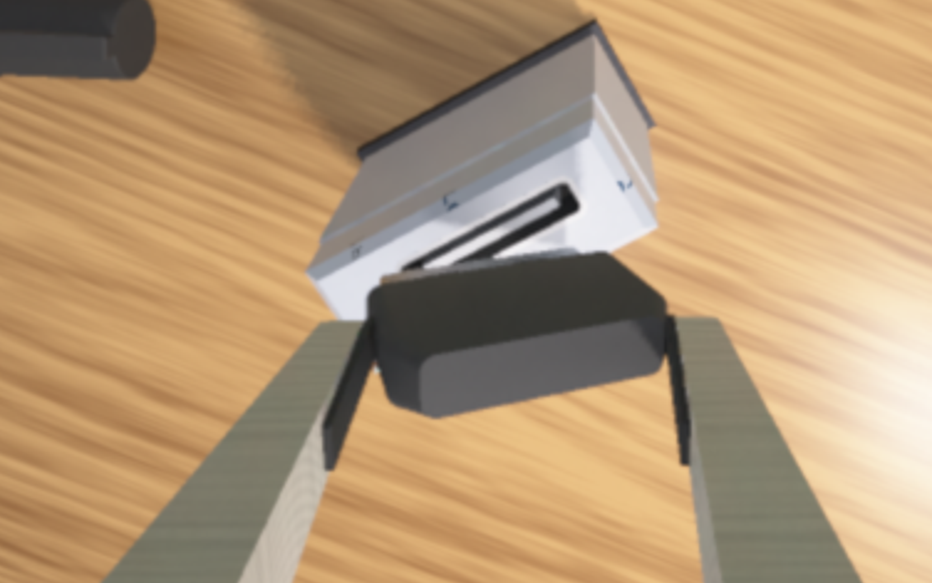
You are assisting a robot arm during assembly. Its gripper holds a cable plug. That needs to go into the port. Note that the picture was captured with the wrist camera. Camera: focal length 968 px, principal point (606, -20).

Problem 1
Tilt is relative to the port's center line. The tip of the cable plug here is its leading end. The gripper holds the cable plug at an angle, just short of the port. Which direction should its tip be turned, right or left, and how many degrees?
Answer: Right, 17 degrees
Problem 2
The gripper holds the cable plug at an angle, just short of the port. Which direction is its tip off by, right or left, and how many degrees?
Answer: Left, 17 degrees
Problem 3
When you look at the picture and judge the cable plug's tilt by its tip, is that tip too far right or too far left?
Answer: The tip is too far left.
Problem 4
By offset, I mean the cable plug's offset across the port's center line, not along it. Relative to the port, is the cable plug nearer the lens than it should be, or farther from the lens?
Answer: Farther
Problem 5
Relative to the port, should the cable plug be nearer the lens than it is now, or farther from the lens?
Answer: Nearer
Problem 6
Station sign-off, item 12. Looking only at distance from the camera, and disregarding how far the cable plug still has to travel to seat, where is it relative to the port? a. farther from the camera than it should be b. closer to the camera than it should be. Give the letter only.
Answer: a
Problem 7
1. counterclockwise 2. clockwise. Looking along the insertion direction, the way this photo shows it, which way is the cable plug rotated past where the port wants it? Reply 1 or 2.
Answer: 2
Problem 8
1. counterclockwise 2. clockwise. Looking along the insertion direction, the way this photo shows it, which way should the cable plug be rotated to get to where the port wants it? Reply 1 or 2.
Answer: 1
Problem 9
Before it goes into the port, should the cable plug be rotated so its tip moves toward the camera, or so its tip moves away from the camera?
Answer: It should be rotated so its tip moves toward the camera.
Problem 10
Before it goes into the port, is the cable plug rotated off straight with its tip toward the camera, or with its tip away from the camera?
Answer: It's rotated with its tip away from the camera.
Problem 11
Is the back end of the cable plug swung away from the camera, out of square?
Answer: No
